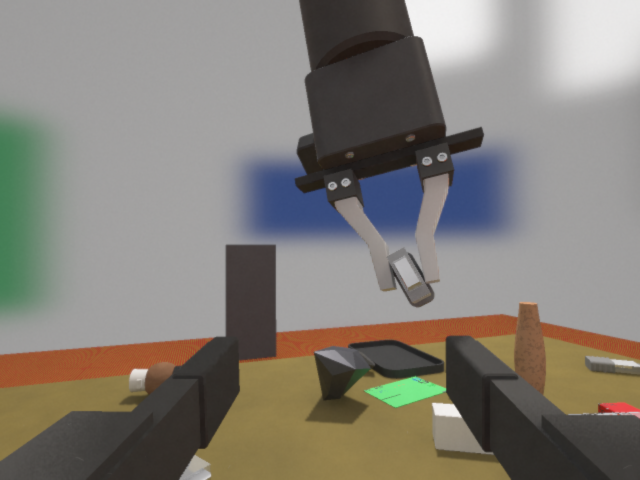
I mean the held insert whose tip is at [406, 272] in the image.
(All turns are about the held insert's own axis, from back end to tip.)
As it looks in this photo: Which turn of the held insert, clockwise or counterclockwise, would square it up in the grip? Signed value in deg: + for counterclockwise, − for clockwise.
-18

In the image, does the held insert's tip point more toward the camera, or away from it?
Toward
